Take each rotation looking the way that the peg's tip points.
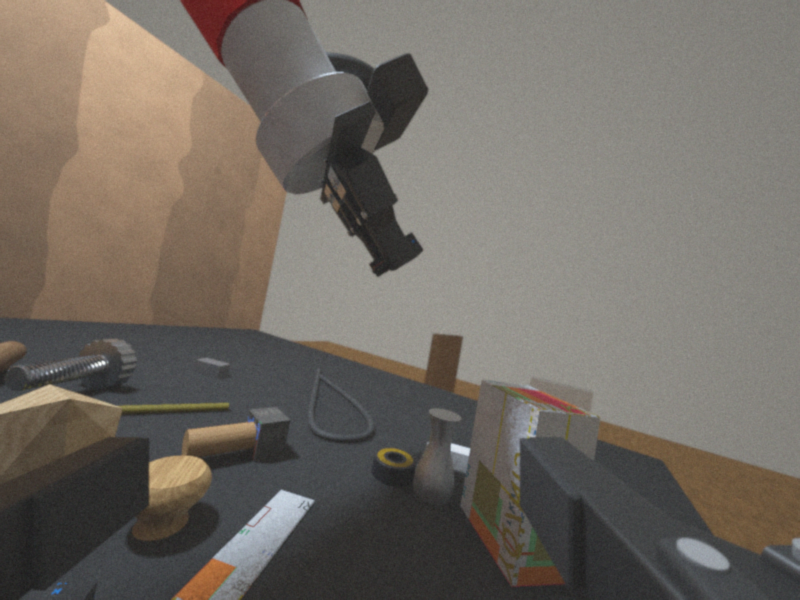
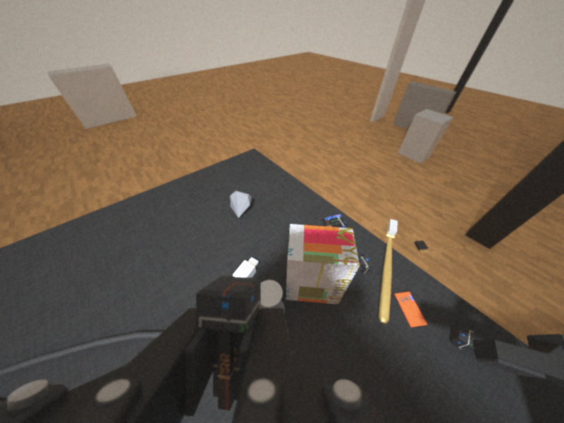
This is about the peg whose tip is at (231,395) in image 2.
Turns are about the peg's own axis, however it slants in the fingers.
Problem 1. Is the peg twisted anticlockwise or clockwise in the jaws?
Clockwise
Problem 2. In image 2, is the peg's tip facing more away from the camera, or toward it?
Away
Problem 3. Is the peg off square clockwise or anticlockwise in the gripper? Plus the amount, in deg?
Clockwise, 10°
